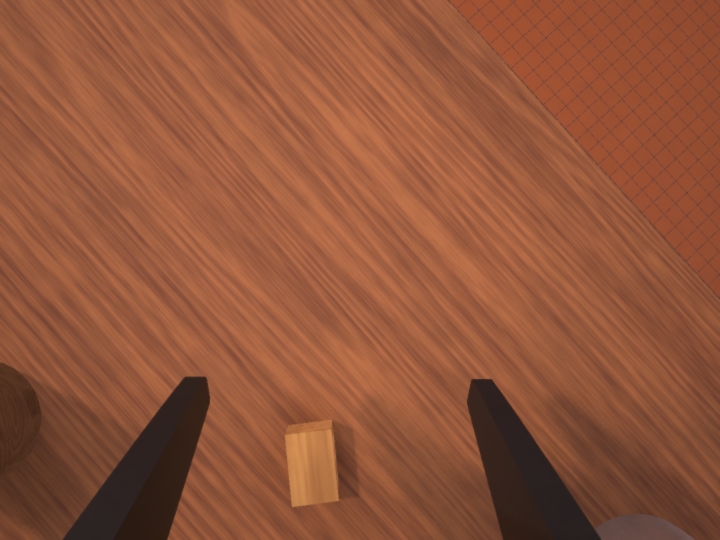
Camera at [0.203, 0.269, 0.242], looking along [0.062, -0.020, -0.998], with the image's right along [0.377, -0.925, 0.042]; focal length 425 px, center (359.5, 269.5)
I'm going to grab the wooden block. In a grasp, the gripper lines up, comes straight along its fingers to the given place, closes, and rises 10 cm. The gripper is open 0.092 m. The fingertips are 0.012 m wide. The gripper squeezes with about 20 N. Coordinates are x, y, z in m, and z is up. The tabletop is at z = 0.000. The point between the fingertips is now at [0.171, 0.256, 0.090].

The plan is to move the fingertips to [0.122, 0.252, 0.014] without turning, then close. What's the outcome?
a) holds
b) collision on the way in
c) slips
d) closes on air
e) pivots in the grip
a
